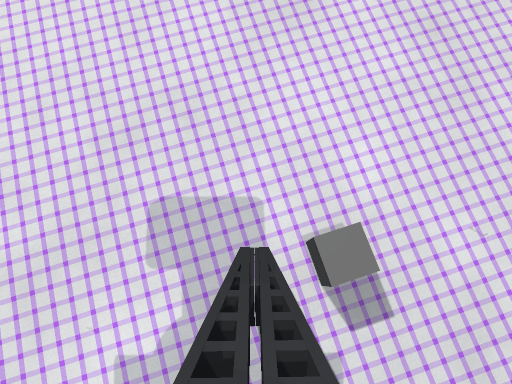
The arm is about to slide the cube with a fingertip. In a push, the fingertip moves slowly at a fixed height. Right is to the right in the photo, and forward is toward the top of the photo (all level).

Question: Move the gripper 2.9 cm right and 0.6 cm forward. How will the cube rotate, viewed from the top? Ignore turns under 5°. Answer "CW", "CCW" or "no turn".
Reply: CW
